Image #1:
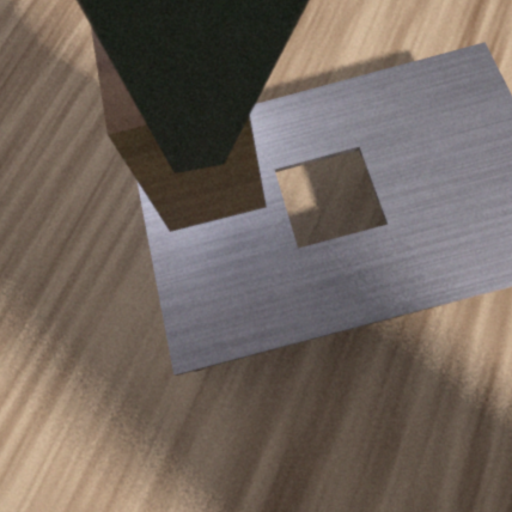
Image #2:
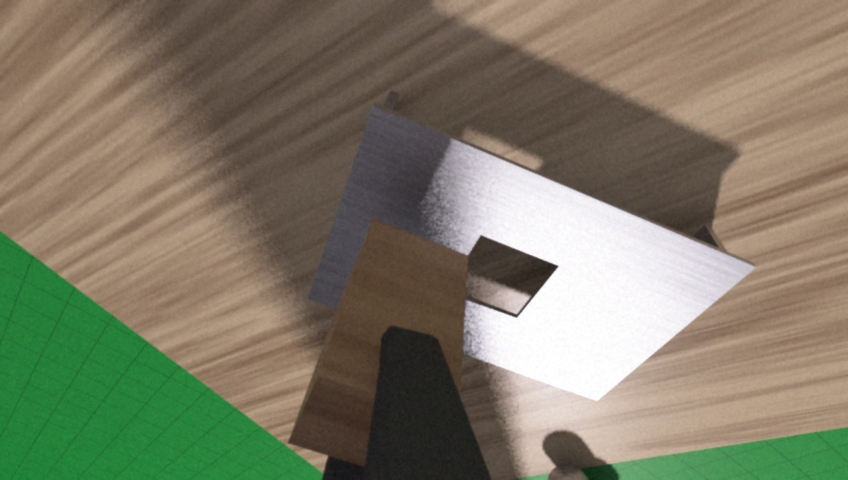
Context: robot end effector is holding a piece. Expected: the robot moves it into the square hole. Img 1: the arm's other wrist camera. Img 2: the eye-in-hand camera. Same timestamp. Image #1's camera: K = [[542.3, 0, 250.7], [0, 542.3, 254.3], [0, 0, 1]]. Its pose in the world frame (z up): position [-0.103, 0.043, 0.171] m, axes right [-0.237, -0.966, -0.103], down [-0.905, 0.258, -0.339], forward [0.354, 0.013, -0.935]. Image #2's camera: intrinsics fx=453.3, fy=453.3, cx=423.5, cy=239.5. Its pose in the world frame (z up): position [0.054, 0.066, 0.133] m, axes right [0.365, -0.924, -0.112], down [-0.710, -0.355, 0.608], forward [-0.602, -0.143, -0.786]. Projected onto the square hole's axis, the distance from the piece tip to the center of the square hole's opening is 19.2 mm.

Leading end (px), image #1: (208, 176)
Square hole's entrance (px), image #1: (329, 196)
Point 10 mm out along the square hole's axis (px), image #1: (330, 180)
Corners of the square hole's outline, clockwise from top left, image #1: (274, 169), (359, 146), (388, 224), (298, 248)
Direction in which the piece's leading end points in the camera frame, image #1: [0.10, 0.34, 0.94]
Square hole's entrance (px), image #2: (500, 279)
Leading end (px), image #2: (403, 271)
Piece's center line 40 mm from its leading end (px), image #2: (374, 401)
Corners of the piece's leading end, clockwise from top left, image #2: (373, 217), (468, 255), (429, 316), (344, 285)
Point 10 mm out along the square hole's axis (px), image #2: (500, 301)
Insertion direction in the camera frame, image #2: [0.11, -0.61, 0.79]
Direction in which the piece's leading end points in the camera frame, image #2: [0.11, -0.61, 0.79]
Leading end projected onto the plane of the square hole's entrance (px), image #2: (412, 229)
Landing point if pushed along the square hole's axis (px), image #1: (219, 206)
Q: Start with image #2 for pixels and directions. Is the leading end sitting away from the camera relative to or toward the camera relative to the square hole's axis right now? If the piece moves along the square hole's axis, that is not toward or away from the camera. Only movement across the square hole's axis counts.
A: Toward
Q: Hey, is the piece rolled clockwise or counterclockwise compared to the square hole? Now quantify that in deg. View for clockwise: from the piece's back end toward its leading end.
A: Clockwise, 0.8 degrees
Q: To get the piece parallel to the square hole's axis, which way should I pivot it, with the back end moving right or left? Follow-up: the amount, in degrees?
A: 0.0 degrees
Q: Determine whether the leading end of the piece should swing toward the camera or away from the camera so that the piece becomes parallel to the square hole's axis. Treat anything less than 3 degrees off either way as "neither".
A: neither
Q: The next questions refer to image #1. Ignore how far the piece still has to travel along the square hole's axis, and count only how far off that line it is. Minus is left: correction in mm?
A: 33.4 mm
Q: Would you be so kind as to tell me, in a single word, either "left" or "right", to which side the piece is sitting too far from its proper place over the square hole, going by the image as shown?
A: left
